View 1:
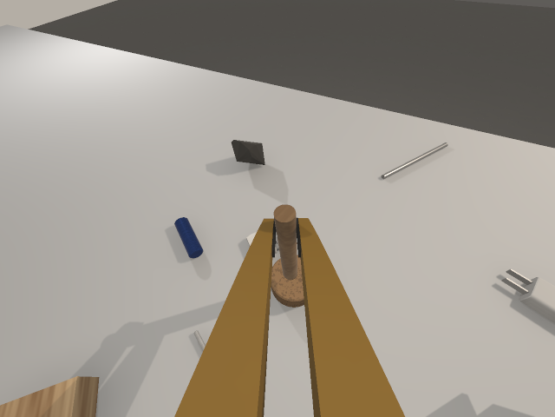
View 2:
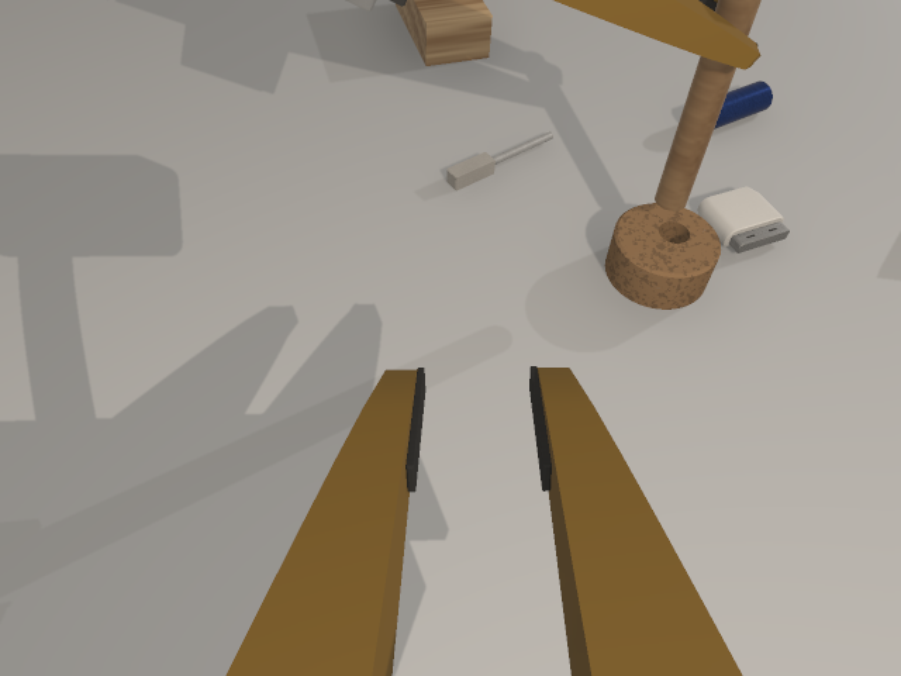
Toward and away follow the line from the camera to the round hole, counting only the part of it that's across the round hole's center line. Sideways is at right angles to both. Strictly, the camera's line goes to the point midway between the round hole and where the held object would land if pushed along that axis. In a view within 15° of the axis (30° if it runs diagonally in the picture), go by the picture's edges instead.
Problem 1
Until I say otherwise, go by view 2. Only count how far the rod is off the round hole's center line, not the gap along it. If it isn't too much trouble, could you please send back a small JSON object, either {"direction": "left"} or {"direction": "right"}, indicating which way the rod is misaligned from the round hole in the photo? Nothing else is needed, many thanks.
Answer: {"direction": "left"}
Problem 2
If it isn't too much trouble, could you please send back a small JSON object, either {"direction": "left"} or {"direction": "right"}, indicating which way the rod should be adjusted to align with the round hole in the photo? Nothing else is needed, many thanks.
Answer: {"direction": "right"}
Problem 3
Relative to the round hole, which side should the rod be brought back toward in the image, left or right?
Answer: Right
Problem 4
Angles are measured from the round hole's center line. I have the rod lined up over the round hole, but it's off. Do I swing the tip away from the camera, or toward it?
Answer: Away from the camera.
